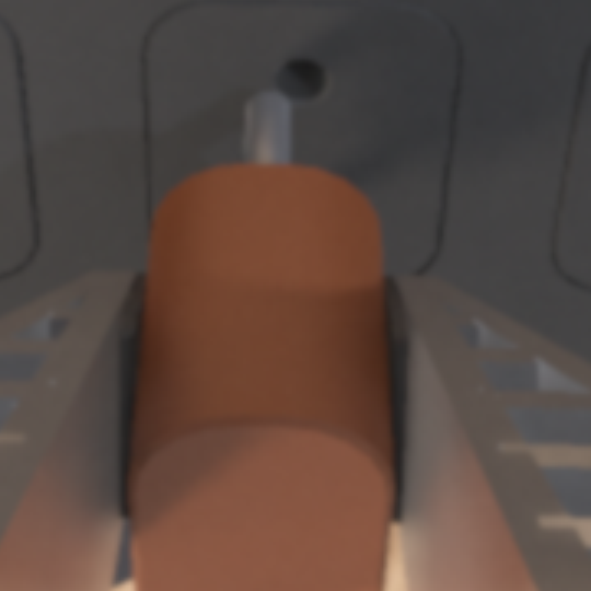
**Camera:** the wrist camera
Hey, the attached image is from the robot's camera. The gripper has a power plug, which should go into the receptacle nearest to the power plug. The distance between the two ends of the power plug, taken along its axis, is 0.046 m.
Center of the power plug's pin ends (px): [267, 176]
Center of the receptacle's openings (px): [298, 154]
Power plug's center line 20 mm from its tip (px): [264, 318]
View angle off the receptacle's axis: 41 degrees
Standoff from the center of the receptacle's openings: 2 mm
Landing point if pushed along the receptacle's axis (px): [267, 161]
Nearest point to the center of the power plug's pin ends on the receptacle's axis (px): [298, 169]

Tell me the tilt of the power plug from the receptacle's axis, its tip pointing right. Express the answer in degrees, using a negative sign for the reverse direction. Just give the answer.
0

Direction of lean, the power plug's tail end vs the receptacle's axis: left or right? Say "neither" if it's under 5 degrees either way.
neither

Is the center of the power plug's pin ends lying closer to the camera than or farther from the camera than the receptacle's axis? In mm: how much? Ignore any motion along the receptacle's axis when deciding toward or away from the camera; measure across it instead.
1 mm farther

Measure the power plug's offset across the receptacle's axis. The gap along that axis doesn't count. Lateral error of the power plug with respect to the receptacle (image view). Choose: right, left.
Left

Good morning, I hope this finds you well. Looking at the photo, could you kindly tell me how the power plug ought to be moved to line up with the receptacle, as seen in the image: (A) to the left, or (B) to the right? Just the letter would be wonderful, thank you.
B
